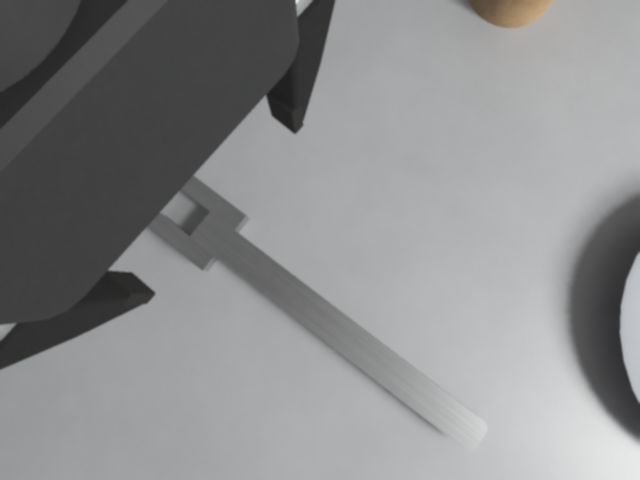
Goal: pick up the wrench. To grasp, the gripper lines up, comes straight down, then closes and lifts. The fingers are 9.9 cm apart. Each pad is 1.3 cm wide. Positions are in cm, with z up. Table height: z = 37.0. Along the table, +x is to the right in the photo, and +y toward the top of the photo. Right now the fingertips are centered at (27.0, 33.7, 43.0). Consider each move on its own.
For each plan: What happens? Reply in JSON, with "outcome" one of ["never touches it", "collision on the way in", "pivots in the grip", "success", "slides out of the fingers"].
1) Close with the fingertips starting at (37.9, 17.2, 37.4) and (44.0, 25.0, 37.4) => {"outcome": "pivots in the grip"}
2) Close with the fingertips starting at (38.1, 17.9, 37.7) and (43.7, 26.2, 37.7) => {"outcome": "pivots in the grip"}
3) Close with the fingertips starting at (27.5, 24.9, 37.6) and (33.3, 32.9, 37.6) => {"outcome": "success"}
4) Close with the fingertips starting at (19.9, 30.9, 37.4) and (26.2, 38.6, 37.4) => {"outcome": "pivots in the grip"}
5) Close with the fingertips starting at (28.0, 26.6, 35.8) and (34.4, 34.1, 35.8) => {"outcome": "collision on the way in"}
